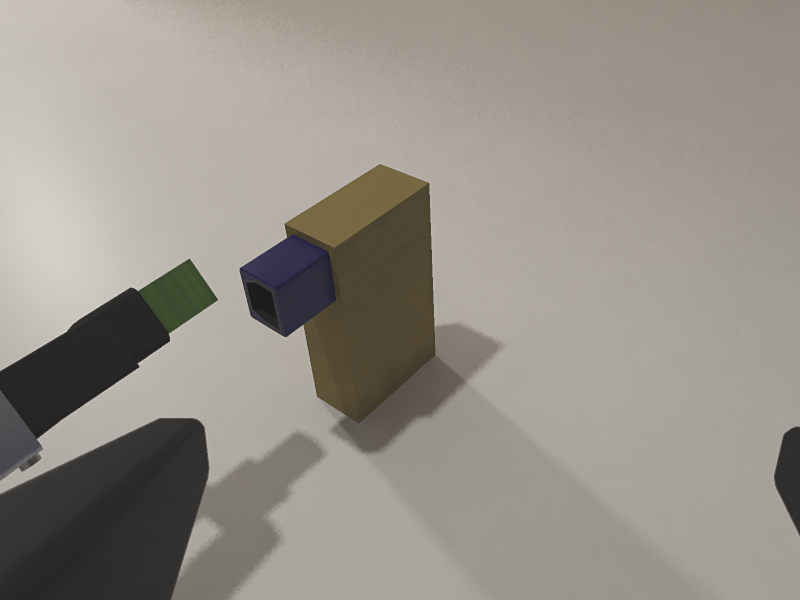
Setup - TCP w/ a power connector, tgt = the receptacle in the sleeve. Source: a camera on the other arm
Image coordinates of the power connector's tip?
(198, 282)
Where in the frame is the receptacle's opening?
(262, 303)
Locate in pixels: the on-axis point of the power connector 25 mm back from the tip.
(121, 332)
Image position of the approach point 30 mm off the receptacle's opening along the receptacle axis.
(176, 362)
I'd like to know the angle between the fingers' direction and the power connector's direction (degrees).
3.1°
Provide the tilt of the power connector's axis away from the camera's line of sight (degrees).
70.2°
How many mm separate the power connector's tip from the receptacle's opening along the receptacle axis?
10.4 mm
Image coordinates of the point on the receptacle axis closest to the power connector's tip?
(234, 323)
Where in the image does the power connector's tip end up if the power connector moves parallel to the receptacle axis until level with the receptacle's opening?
(227, 264)
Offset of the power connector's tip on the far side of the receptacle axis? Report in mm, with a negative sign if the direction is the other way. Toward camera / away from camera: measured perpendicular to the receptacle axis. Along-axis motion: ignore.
+4.3
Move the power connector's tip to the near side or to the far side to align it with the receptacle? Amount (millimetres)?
Near side, 4.3 mm
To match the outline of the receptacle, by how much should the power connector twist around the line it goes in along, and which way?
Clockwise, 38.2°.
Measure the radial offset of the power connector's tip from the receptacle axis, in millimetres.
15.4 mm
